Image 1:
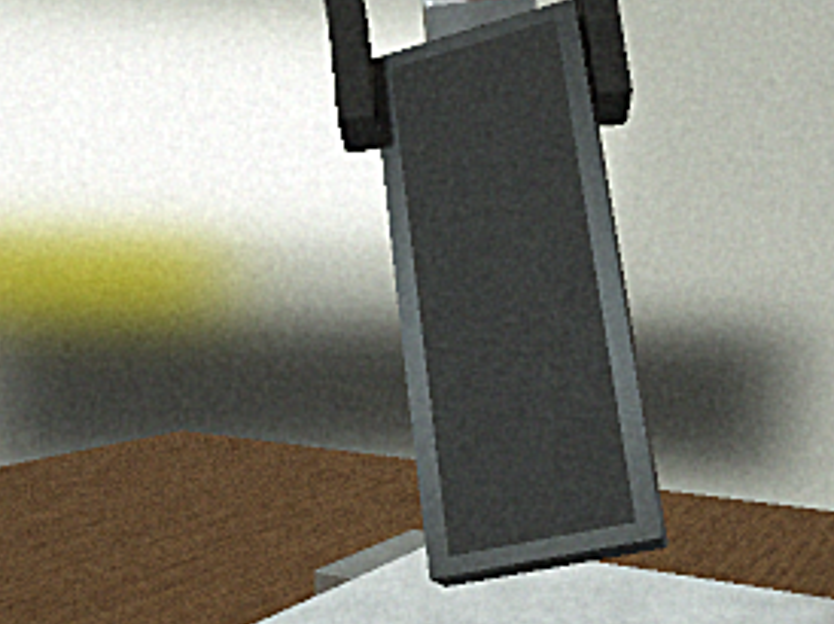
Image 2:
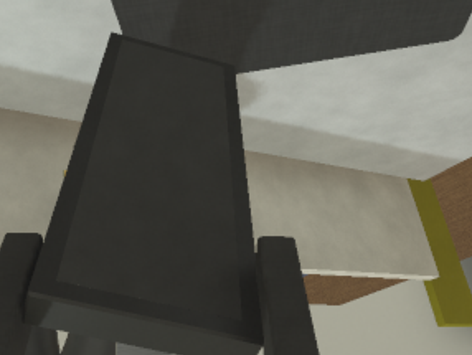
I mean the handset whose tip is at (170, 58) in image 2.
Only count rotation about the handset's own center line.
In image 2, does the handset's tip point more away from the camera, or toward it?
Away
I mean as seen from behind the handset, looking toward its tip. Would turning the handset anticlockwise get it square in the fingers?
Yes
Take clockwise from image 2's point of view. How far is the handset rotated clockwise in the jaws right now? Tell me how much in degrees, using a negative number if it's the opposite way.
16
